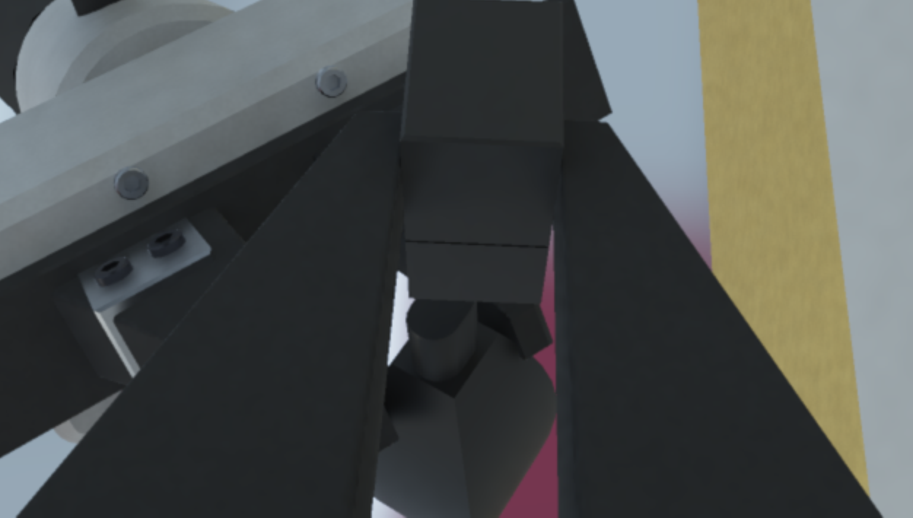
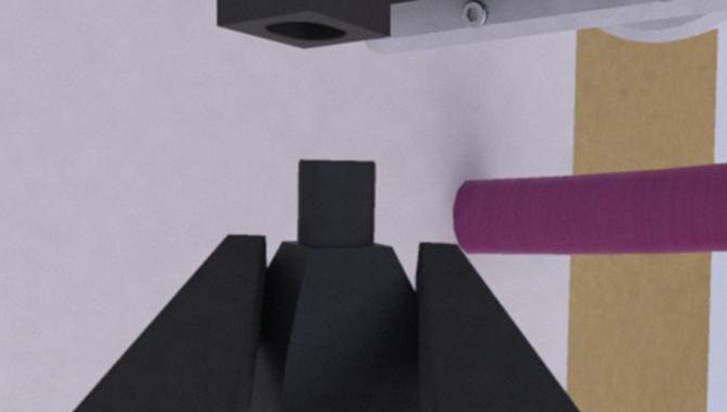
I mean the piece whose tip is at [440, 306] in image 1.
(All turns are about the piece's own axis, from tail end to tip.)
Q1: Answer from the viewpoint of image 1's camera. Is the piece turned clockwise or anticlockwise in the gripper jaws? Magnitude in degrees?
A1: anticlockwise, 25°

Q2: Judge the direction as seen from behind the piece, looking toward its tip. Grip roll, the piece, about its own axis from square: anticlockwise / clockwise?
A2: clockwise

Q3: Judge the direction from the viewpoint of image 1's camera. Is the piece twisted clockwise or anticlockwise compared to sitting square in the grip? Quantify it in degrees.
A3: anticlockwise, 25°
